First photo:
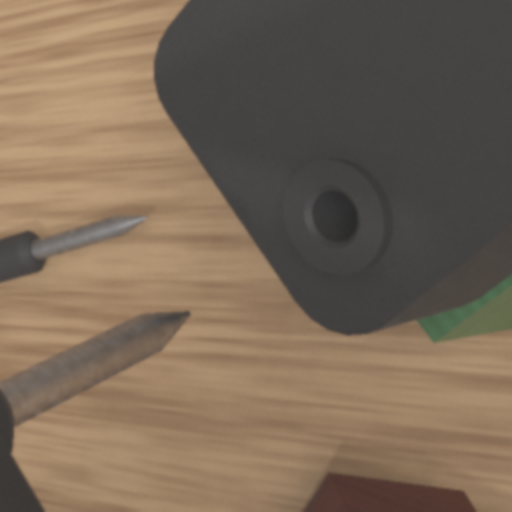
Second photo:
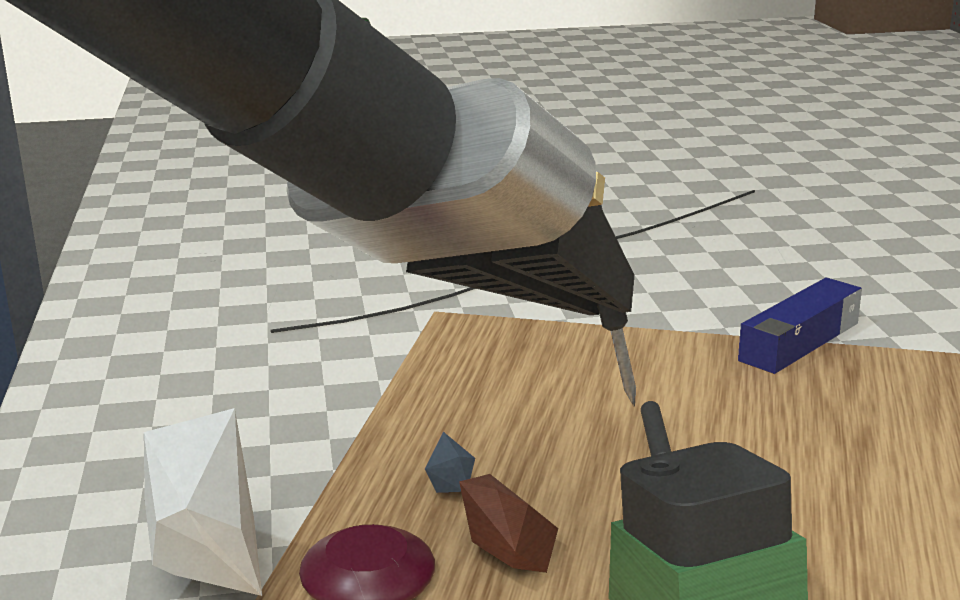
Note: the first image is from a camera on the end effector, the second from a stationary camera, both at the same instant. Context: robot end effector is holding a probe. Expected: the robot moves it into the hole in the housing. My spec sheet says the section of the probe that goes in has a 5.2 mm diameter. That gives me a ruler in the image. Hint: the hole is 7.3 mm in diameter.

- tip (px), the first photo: (188, 313)
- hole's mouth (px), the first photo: (331, 217)
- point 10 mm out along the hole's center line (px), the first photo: (287, 224)
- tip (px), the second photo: (634, 406)
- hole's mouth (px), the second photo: (659, 464)
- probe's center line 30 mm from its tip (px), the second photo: (618, 338)
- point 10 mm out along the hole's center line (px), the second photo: (658, 441)
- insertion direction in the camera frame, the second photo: [0.08, 0.97, 0.24]
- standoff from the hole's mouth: 22.8 mm
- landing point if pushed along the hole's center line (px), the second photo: (637, 457)
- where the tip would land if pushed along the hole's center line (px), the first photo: (294, 289)
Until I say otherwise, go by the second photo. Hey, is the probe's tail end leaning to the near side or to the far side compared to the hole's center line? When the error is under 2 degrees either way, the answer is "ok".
ok
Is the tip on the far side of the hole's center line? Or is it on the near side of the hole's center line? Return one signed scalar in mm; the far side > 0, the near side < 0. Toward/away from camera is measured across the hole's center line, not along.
9.0
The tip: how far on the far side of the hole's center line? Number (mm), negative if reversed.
9.0
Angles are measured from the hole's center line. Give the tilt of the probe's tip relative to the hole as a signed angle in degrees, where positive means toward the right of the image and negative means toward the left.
+9°
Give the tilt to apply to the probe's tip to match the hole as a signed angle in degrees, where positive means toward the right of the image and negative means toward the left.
-9°
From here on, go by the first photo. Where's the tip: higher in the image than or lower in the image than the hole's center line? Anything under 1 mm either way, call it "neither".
lower
